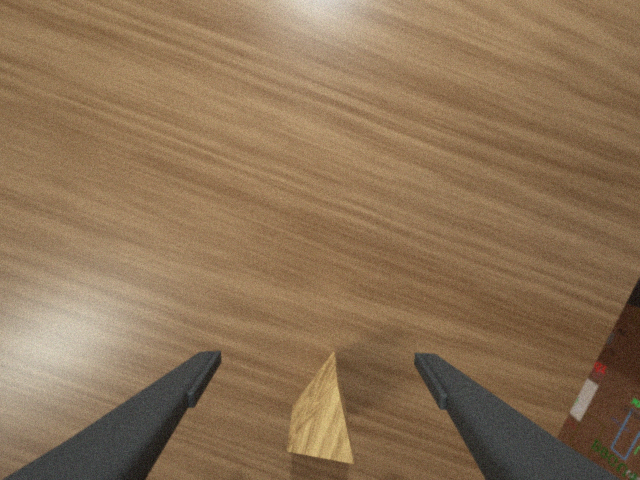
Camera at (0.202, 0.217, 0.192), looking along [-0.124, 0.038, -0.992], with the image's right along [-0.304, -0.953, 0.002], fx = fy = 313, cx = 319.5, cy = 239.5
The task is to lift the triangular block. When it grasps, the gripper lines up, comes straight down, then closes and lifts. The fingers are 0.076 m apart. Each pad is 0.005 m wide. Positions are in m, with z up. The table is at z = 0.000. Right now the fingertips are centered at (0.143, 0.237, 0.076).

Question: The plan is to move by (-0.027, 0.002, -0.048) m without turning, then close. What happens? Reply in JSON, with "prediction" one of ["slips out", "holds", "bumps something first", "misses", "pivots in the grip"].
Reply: {"prediction": "misses"}

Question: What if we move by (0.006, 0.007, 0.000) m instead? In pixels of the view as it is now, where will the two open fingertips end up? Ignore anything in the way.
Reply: (201, 348) and (394, 350)

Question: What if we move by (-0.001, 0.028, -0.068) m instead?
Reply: (213, 315) and (336, 316)

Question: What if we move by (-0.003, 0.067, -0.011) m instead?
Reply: (88, 393) and (261, 394)
